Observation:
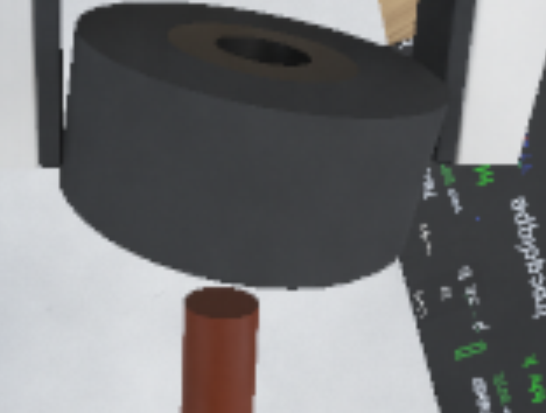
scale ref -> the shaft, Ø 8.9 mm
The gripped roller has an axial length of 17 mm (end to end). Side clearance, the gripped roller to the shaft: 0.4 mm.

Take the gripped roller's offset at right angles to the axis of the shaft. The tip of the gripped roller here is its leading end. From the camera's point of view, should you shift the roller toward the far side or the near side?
The far side

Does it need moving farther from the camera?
Yes.

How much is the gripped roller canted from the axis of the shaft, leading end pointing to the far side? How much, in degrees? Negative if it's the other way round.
6

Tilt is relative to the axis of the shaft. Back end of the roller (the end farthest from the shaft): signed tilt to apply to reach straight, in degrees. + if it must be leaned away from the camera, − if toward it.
6°

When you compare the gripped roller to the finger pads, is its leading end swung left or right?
Left

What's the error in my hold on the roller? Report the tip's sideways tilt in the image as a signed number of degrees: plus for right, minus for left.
-8°

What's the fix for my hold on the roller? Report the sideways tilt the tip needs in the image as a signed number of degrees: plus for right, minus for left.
8°
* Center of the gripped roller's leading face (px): (232, 201)
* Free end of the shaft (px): (221, 302)
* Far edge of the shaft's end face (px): (222, 286)
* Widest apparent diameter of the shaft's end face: 76 px
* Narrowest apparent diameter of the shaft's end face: 32 px
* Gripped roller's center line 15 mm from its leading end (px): (260, 65)
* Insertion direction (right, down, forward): [-0.03, 0.95, 0.31]
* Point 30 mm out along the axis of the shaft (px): (231, 45)
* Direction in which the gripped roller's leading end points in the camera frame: [-0.17, 0.90, 0.41]
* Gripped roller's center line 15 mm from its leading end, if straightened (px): (238, 60)
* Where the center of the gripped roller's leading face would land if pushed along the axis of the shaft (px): (227, 321)
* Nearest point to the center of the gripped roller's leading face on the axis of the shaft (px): (226, 186)
